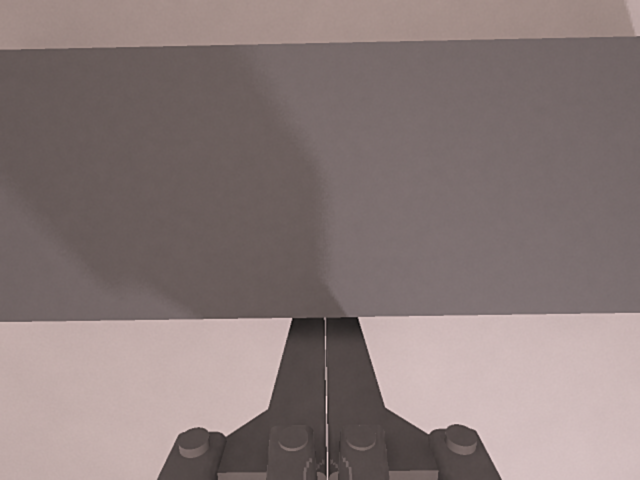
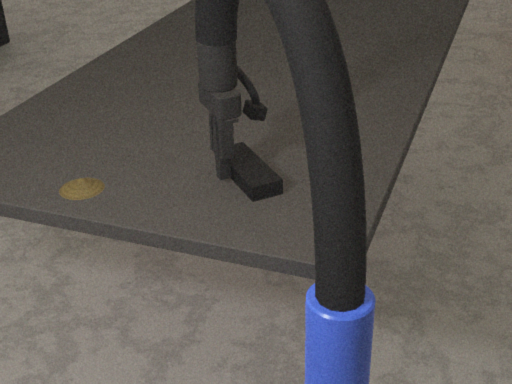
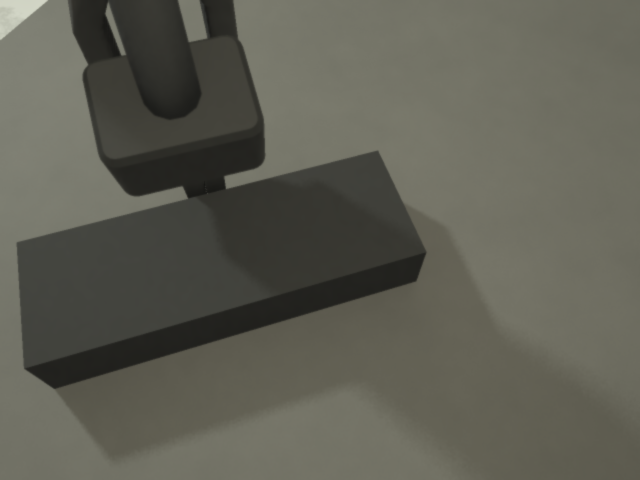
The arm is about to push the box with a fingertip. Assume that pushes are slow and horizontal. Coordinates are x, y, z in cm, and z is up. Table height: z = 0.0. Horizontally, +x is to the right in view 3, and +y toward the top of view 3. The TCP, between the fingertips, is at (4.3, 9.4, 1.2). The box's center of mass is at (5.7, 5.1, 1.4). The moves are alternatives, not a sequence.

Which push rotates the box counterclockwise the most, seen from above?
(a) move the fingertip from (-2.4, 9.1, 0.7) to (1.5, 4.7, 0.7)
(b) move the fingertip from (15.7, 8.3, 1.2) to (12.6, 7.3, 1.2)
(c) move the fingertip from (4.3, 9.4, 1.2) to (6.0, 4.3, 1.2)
(a)
